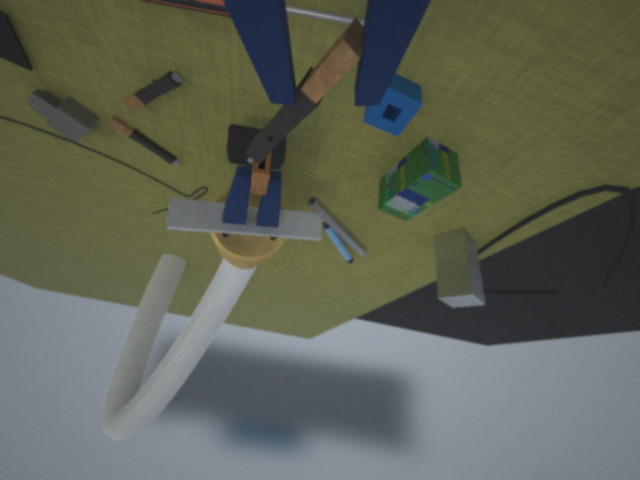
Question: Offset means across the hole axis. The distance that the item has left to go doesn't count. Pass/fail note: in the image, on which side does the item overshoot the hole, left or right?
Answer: Left
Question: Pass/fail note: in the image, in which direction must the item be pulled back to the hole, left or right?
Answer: Right
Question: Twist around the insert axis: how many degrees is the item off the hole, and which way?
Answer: 24°, clockwise
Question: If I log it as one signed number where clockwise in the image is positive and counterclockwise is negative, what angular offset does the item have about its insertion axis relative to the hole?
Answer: 24°
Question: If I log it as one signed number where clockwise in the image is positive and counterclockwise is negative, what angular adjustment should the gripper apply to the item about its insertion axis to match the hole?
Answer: -24°
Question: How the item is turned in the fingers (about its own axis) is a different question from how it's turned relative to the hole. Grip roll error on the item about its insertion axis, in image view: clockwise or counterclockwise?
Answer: clockwise
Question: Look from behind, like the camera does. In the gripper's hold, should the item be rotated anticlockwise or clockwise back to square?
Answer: It should be rotated anticlockwise by 24 degrees.
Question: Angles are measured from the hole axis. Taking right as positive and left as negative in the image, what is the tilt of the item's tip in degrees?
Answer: -18°
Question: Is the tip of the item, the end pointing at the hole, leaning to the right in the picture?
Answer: No
